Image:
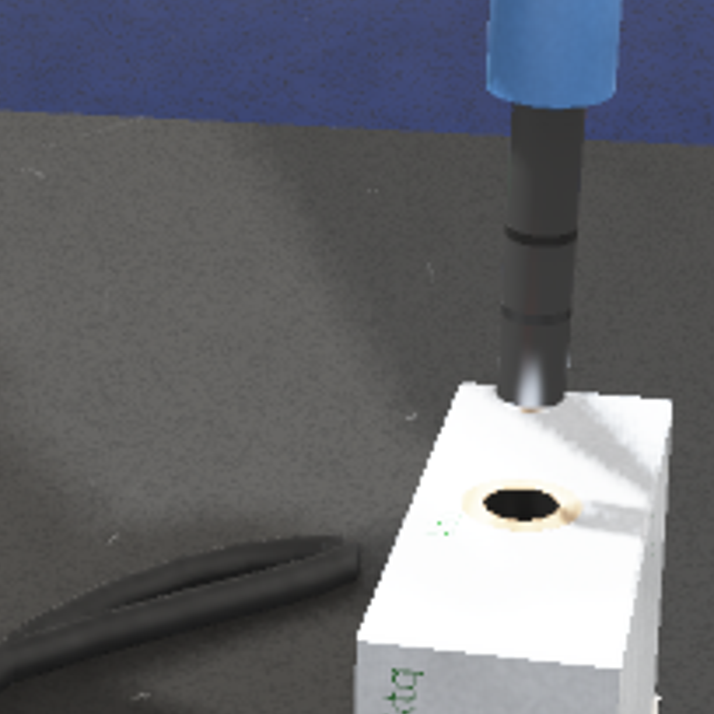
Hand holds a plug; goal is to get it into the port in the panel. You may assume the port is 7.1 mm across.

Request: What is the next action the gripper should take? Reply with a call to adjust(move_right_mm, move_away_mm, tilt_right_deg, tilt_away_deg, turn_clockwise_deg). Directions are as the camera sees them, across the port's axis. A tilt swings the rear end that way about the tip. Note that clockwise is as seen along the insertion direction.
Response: adjust(-0.5, 0.3, -1, 2, 0)
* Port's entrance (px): [521, 504]
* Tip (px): [530, 402]
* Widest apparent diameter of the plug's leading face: 49 px
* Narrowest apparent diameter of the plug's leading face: 21 px
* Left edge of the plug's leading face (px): [505, 401]
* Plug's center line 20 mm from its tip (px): [543, 196]
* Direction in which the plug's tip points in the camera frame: [-0.02, 0.92, 0.40]
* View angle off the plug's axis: 64.7°
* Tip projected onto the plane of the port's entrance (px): [526, 506]
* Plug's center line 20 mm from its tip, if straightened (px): [538, 193]
